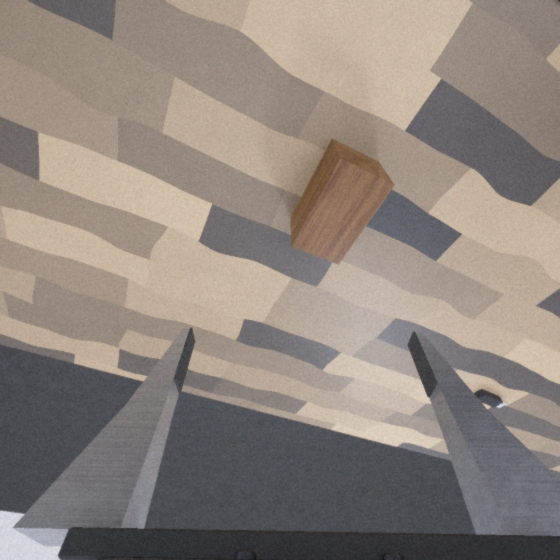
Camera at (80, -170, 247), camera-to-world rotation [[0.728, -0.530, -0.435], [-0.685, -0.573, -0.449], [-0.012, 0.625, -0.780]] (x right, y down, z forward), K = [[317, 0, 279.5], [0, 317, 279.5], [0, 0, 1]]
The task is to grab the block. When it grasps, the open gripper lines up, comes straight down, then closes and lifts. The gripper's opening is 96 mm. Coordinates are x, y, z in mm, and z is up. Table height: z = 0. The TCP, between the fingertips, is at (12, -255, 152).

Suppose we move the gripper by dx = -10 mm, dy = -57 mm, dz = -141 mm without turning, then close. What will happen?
The fingers miss it, and close on air.

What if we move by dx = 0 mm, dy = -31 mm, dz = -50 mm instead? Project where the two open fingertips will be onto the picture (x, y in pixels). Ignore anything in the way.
(252, 297) and (410, 300)

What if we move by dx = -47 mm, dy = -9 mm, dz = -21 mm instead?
(163, 351) and (331, 354)
